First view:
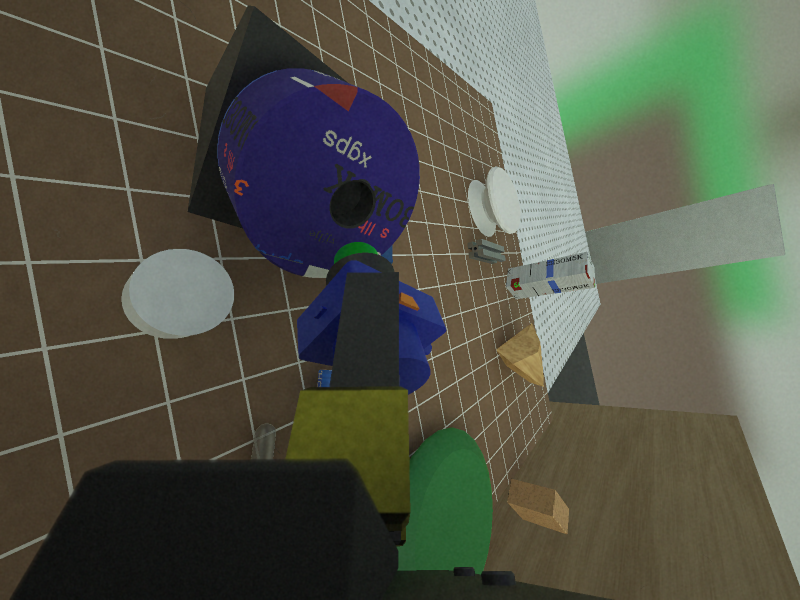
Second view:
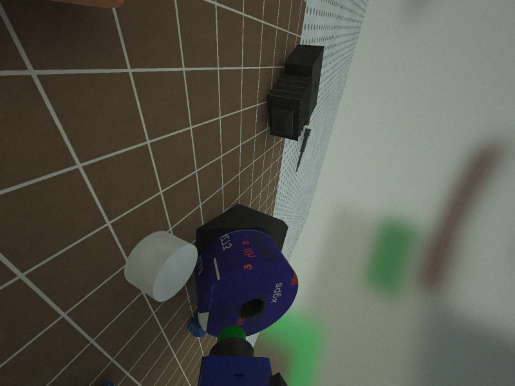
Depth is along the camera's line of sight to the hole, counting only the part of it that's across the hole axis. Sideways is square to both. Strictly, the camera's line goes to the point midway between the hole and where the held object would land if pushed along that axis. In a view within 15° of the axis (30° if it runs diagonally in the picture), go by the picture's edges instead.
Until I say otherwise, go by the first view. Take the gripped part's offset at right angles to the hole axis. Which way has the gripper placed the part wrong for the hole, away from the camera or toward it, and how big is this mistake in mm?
Away from the camera, 10.3 mm.
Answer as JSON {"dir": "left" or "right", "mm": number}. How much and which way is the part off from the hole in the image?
{"dir": "left", "mm": 13.4}
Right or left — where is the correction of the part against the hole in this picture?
Right
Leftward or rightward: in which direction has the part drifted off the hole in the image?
Leftward
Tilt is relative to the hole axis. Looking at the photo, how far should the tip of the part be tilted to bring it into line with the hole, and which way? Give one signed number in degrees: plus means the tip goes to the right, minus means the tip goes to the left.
-17°
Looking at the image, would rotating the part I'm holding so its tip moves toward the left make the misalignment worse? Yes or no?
No
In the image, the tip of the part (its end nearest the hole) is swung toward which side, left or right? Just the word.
right
